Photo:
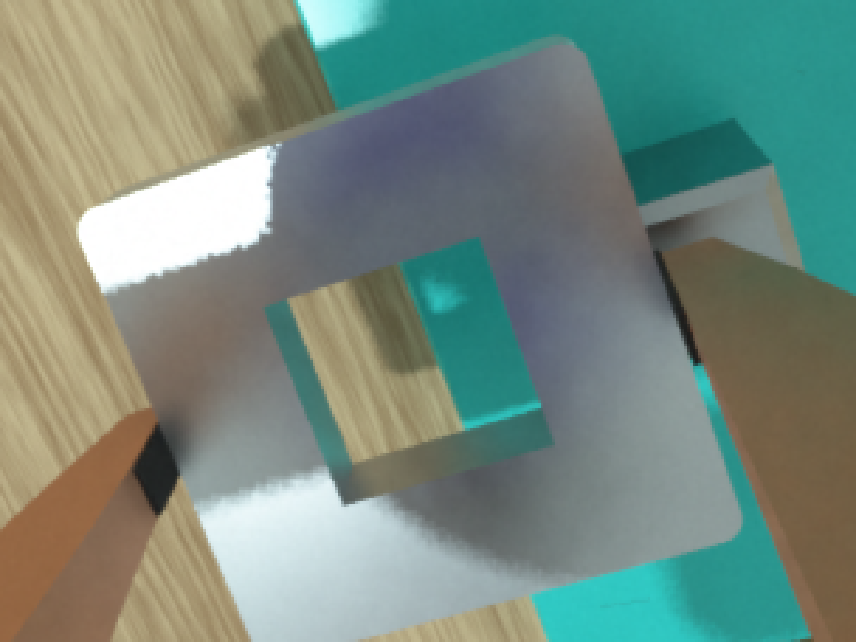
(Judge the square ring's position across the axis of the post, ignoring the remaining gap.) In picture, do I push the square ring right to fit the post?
Yes

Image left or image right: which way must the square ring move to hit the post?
Image right

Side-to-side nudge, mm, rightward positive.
37 mm

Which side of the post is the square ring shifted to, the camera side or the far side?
The far side, 1 mm.

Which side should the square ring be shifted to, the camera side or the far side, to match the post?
The camera side, 1 mm.

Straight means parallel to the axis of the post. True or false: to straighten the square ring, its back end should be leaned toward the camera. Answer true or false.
false

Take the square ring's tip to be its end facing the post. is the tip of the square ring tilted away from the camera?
yes
